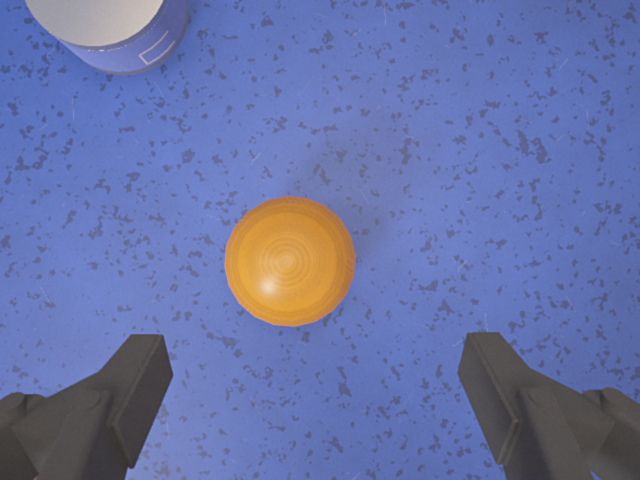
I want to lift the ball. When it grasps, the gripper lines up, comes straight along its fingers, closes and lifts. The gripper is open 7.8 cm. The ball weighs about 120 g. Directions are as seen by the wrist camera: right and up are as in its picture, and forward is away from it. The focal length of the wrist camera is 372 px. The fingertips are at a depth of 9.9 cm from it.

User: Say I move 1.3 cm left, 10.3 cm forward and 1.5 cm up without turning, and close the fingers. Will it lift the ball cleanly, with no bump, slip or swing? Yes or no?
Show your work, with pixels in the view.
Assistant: Open fingertips: (222, 269) and (365, 269)
Their height above the table: 4.3 cm
Way in: clear.
The fingers overlap it by 2.8 cm from their tips.
Width at the pads: 6.9 cm
Once gripped, the pads press on it about 15° from head-on.
Weight: about 120 g
Center of mass: (290, 260)
The pads can hold that.
Answer: Yes

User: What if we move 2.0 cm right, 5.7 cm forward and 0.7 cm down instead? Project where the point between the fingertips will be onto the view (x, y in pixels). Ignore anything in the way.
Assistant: (364, 328)

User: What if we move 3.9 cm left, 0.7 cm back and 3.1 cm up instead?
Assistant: (159, 238)

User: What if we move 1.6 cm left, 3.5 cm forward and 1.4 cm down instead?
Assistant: (272, 364)

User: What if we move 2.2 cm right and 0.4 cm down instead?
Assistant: (397, 368)
